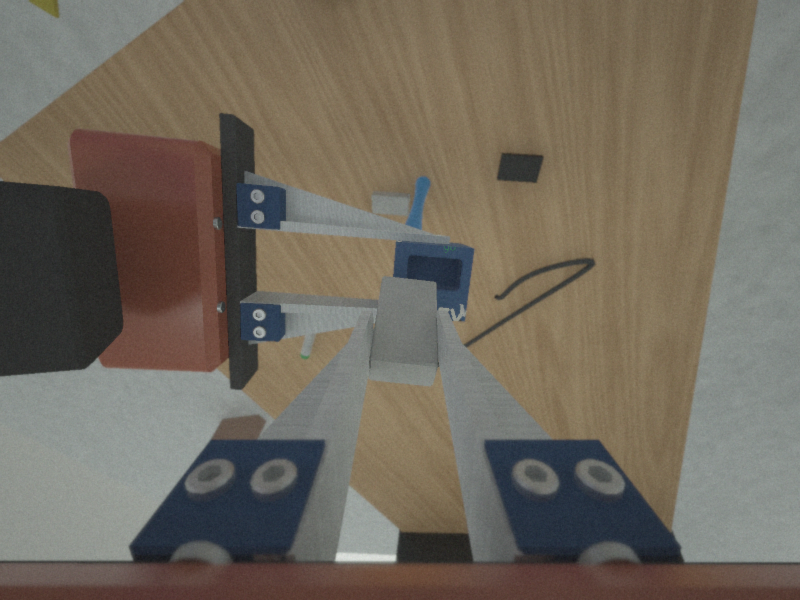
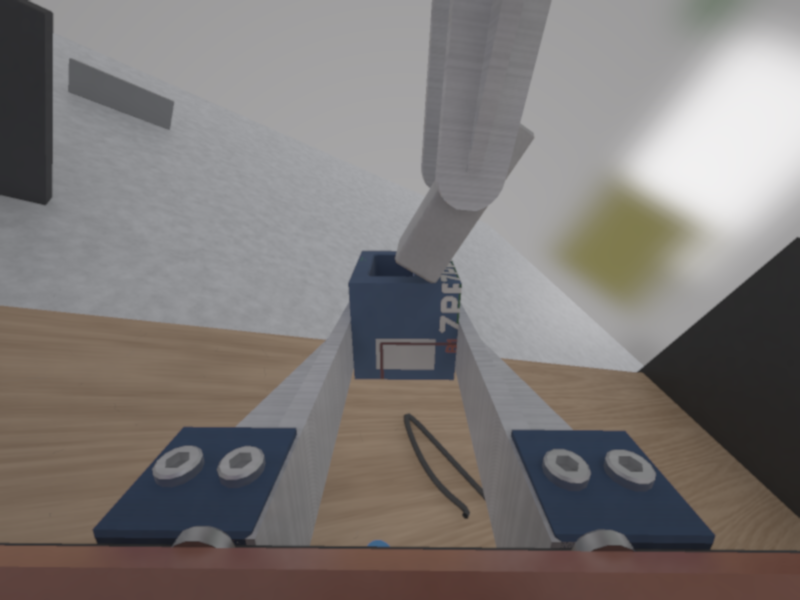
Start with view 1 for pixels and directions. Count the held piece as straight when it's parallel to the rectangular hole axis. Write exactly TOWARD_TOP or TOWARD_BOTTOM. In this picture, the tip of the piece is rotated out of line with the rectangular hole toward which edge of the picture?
TOWARD_TOP

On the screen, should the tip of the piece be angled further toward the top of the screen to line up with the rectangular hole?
No

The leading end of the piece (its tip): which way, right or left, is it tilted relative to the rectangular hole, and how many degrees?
Right, 3°

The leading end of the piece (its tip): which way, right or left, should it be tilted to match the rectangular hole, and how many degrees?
Left, 3°

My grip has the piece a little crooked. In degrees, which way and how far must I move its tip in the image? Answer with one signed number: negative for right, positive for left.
3°

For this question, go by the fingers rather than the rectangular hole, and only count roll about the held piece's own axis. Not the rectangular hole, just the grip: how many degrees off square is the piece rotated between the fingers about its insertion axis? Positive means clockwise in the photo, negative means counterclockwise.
6°

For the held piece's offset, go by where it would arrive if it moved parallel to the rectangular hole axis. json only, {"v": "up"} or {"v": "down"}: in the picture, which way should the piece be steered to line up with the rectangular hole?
{"v": "up"}

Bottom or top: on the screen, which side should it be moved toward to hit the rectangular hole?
top

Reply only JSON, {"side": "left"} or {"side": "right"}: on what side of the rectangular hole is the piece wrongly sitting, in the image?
{"side": "left"}

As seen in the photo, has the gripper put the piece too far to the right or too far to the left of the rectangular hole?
It has put it too far to the left.

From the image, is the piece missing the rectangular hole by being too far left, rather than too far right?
Yes

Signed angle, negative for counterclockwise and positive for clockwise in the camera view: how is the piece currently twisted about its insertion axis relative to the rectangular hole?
2°

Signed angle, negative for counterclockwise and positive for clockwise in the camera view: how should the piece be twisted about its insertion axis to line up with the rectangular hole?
-2°
